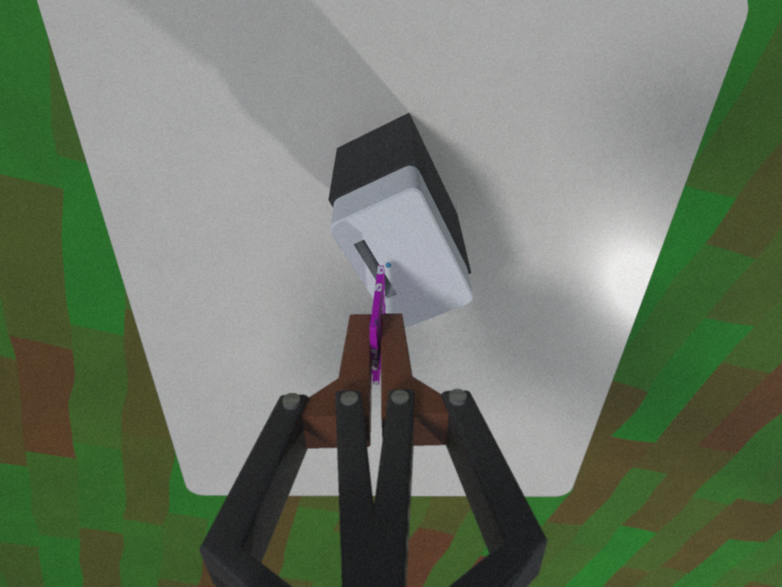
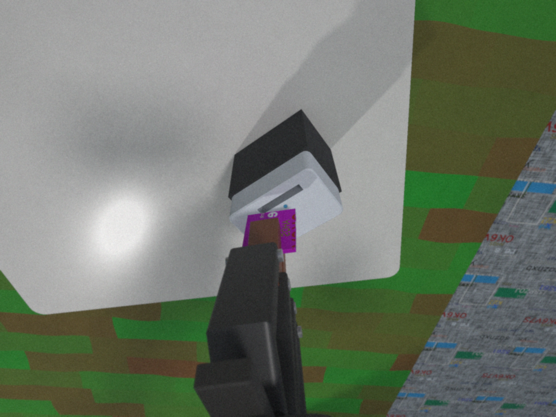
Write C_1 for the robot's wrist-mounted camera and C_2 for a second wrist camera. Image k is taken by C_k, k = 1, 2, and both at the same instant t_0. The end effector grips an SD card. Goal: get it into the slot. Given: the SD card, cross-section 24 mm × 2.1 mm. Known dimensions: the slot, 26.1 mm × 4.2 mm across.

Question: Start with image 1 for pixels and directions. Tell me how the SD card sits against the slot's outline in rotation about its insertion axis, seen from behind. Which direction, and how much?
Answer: Clockwise, 25 degrees
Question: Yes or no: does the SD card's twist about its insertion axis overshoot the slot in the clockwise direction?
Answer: Yes
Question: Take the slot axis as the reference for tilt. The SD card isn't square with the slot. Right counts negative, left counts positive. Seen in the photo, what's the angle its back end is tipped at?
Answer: 4°
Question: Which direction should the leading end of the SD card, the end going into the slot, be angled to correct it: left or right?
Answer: left
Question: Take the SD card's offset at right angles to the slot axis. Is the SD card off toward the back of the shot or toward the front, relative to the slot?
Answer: Toward the back
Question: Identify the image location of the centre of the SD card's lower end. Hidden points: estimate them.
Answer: (382, 293)
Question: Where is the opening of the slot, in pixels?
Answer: (376, 270)
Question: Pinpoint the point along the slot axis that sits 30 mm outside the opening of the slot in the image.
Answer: (375, 323)
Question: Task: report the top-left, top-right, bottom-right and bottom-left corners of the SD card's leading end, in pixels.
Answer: (378, 265), (384, 265), (385, 319), (380, 318)
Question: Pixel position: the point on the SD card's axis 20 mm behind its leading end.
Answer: (377, 331)
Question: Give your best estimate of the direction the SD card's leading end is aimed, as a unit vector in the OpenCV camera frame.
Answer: [0.06, -0.62, 0.78]
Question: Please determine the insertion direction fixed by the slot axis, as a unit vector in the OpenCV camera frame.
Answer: [-0.02, -0.59, 0.81]
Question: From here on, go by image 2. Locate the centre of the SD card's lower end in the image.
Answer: (271, 213)
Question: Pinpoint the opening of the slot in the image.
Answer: (279, 199)
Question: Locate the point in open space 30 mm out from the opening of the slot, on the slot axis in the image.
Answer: (281, 238)
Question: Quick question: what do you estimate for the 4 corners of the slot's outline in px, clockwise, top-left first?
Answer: (257, 209), (298, 184), (303, 189), (261, 214)
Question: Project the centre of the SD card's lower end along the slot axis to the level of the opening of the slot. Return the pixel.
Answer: (271, 204)
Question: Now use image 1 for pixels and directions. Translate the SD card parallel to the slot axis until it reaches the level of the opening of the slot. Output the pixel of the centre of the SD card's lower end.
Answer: (382, 280)
